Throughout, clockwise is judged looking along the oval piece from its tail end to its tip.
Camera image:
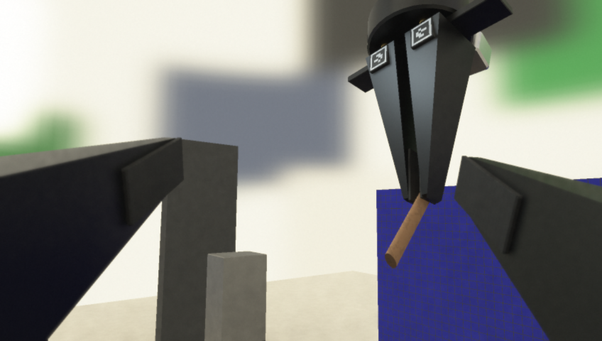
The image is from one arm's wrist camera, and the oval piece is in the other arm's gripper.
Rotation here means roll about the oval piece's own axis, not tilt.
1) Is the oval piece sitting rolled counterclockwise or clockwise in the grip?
Counterclockwise
